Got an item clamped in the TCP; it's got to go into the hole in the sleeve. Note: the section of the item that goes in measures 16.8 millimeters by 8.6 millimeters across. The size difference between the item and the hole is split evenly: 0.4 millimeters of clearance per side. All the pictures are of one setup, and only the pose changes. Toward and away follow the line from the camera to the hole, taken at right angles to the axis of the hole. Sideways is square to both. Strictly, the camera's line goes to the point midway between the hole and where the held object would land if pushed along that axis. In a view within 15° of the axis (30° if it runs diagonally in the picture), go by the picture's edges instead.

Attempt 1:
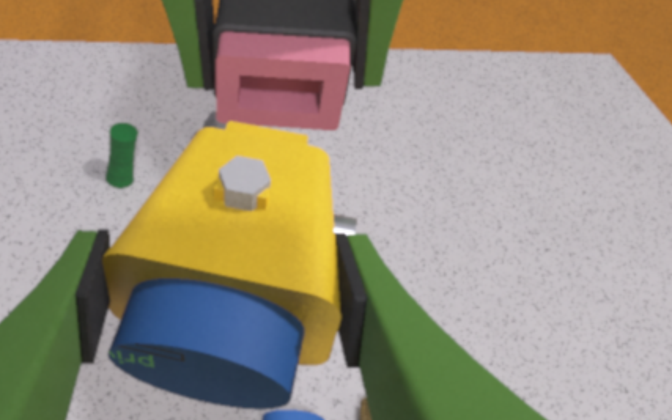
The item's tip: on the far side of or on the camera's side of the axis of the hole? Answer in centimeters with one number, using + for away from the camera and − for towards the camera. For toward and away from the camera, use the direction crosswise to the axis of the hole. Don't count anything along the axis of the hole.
0.44
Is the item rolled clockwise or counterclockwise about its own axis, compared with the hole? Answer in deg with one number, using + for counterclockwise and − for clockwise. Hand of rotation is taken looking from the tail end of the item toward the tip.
0.0
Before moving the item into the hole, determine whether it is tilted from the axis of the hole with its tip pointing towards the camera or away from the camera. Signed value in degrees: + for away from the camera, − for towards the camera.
0.2
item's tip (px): [267, 141]
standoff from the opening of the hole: 0.98 cm

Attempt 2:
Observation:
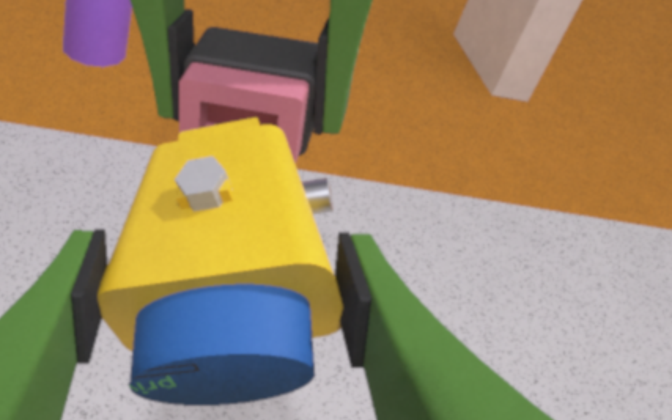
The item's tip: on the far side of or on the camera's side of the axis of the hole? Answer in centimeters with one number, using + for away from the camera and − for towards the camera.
-0.18
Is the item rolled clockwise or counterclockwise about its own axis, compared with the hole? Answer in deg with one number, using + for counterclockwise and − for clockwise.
15.7
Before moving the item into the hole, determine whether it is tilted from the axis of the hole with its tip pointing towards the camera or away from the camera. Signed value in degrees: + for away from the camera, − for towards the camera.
-6.2
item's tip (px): [223, 138]
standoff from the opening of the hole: 0.87 cm

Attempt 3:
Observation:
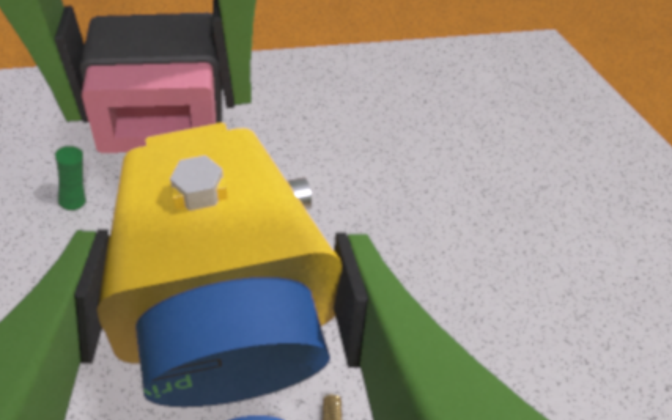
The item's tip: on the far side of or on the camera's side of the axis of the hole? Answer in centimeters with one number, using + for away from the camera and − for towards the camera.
-0.13
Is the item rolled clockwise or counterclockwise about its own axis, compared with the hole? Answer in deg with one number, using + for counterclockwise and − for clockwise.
3.0
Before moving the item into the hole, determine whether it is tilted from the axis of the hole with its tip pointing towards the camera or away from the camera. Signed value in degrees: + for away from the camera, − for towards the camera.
3.3
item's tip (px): [187, 143]
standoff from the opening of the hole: 0.69 cm

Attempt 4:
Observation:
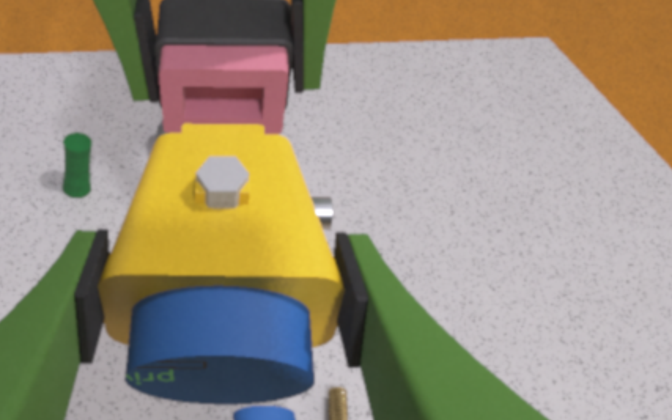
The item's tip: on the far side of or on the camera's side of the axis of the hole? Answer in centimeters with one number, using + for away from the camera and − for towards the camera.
0.00
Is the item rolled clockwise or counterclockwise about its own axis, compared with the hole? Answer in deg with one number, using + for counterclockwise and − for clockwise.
0.0
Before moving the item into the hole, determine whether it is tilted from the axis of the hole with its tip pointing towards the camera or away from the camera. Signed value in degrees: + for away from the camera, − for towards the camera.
0.0
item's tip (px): [222, 138]
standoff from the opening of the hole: 1.07 cm

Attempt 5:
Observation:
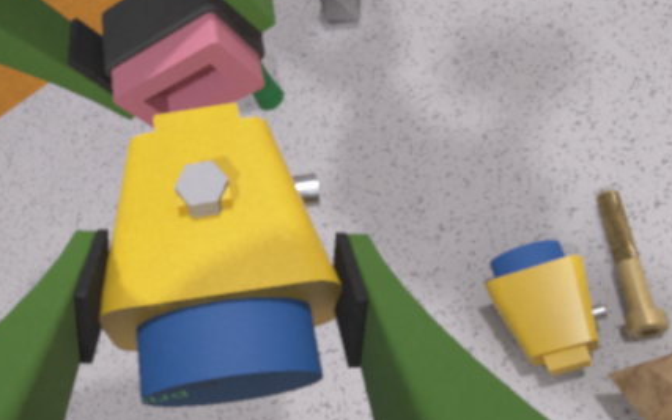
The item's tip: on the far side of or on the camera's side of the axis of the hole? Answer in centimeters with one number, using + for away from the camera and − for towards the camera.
-0.22
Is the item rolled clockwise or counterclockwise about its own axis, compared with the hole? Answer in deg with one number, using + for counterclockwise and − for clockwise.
-29.3
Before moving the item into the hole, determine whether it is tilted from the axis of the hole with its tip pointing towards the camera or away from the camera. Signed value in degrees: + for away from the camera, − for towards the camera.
0.0
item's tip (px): [197, 120]
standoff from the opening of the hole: 0.88 cm

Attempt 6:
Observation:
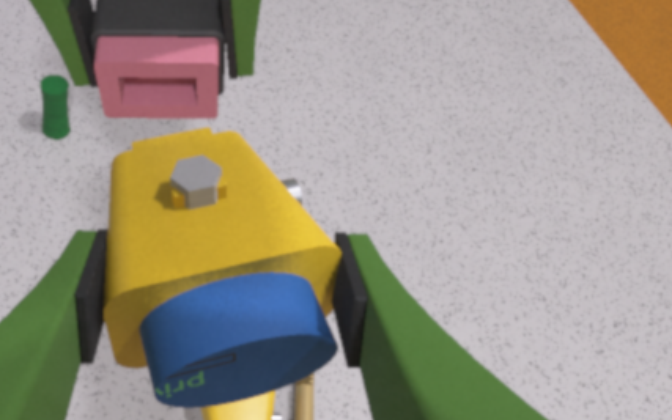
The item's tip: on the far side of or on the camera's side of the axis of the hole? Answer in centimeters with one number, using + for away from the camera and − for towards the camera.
-0.36
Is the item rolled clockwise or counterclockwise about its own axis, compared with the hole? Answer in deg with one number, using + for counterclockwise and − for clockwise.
0.0
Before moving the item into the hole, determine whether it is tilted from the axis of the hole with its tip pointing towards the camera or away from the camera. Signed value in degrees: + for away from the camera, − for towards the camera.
11.9
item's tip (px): [171, 148]
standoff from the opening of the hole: 1.86 cm

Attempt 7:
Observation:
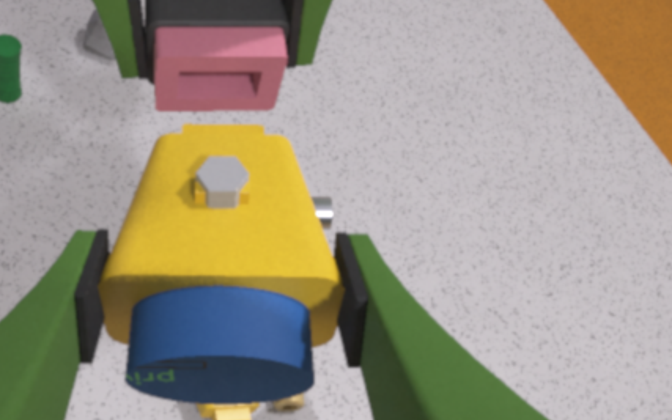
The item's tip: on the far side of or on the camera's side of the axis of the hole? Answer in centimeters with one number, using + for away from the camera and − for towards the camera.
0.18
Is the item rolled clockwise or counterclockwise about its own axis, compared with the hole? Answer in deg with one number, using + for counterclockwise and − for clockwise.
4.7
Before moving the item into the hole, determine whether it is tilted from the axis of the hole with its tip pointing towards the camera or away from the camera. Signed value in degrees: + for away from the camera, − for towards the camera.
11.8
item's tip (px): [222, 138]
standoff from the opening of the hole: 1.23 cm

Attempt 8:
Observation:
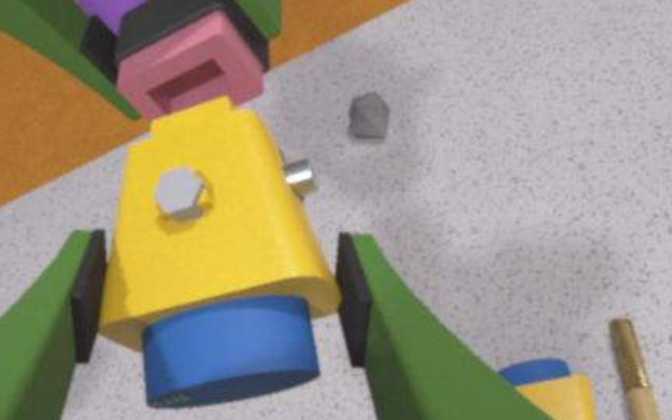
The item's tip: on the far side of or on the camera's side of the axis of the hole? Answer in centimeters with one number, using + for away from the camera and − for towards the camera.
-0.37
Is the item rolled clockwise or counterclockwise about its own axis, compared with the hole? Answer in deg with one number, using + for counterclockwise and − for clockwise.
-9.7
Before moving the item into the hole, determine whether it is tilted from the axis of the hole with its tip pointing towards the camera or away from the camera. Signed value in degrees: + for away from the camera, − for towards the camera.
-11.7
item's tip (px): [197, 118]
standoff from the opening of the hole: 1.26 cm
